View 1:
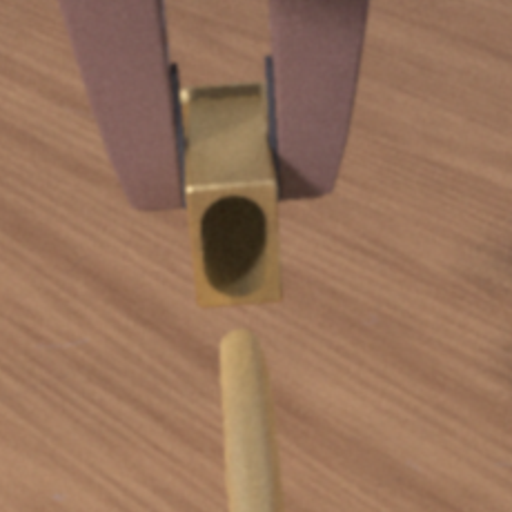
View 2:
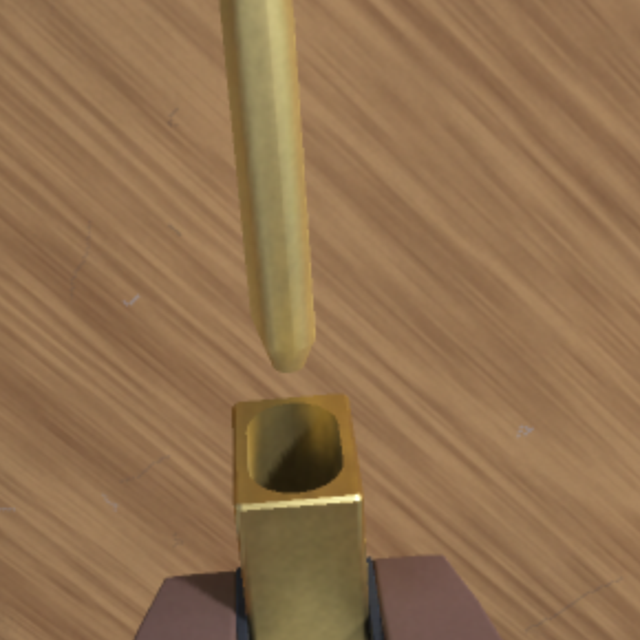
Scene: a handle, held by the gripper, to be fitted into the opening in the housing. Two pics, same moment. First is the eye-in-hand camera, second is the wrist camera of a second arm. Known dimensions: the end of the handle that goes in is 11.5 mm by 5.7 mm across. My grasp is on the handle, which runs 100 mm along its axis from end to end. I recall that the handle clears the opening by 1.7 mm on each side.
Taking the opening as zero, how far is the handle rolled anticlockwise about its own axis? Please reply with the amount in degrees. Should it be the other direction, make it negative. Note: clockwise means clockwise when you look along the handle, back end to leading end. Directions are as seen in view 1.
10
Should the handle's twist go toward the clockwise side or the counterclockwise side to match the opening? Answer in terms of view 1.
clockwise
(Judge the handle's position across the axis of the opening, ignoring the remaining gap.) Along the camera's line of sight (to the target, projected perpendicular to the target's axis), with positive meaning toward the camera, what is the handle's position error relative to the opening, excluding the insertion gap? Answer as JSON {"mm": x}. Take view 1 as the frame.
{"mm": -15.9}
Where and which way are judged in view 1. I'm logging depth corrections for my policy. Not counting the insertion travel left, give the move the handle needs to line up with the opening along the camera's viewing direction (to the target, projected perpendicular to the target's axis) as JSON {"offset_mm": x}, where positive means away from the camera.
{"offset_mm": -15.9}
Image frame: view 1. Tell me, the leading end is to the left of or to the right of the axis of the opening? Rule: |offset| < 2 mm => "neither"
neither
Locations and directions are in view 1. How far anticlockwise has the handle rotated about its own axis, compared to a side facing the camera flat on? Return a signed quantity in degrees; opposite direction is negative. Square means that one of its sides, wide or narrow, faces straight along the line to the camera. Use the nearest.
10
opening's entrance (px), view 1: [235, 247]
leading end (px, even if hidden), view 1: [244, 351]
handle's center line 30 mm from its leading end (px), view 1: [254, 470]
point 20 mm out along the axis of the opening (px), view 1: [240, 315]
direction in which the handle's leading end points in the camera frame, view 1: [-0.04, -0.54, 0.84]
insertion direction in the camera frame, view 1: [-0.04, -0.54, 0.84]
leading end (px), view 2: [285, 356]
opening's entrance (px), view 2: [293, 445]
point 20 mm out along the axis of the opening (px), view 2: [278, 262]
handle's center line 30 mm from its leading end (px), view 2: [262, 85]
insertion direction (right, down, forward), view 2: [0.07, 0.83, 0.56]
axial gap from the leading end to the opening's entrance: 0.5 mm
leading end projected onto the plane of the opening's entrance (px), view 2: [285, 360]
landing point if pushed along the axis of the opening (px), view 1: [244, 349]
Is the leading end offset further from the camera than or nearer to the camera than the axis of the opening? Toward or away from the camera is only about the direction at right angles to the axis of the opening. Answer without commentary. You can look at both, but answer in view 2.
further
